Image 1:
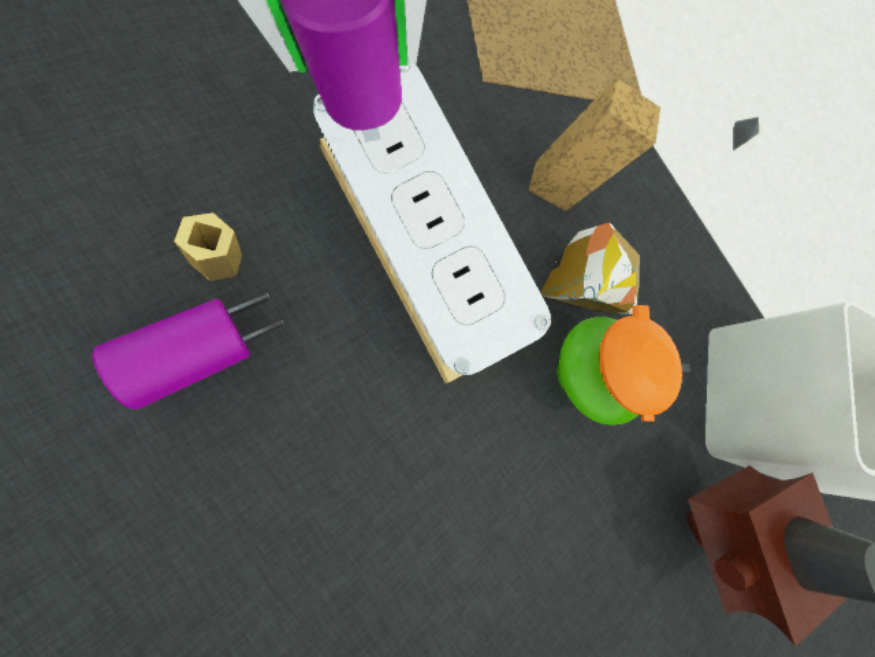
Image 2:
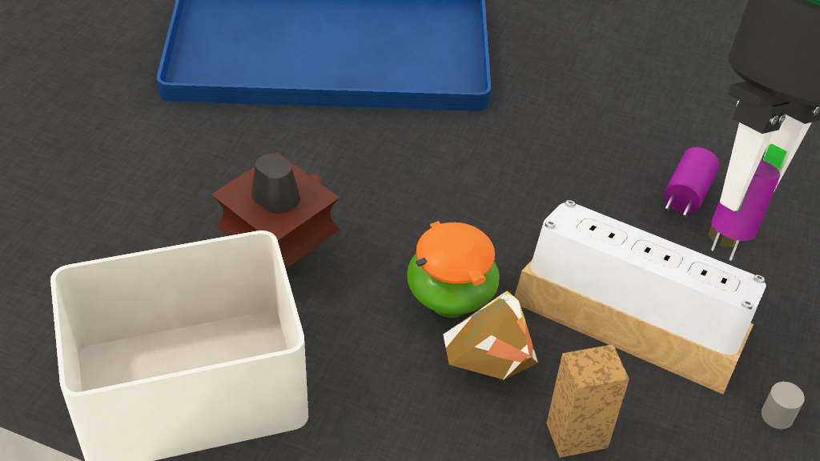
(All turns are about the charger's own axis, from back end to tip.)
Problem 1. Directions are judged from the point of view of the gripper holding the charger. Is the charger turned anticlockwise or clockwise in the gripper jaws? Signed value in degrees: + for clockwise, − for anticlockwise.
-6
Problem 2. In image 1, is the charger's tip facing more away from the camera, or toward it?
Away
